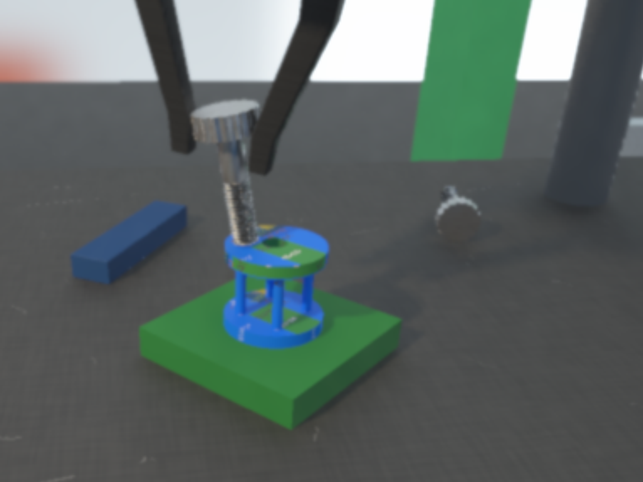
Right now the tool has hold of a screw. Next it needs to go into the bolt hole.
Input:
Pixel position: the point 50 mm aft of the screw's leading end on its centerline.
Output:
(228,133)

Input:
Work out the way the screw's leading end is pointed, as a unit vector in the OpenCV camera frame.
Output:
[0.15, 0.85, 0.50]

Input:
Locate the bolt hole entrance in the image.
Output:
(274,242)

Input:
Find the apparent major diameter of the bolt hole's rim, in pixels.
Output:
27 px

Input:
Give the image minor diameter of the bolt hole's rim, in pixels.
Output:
10 px

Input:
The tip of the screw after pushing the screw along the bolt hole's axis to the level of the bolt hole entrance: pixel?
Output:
(246,243)

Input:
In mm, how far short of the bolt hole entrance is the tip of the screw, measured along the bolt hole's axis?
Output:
1 mm

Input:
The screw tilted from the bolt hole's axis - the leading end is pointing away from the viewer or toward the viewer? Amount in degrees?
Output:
Toward, 0.1 degrees

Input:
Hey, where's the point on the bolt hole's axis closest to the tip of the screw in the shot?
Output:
(274,240)

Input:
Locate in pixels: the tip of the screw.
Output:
(246,241)

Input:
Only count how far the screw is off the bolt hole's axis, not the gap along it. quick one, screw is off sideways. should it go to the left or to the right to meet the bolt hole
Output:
to the right

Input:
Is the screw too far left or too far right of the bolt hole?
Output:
left

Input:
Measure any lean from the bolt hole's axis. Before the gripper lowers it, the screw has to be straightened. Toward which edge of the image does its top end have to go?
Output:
Right

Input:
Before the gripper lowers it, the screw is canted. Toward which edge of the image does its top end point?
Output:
Left

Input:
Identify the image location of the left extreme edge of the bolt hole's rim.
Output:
(261,242)
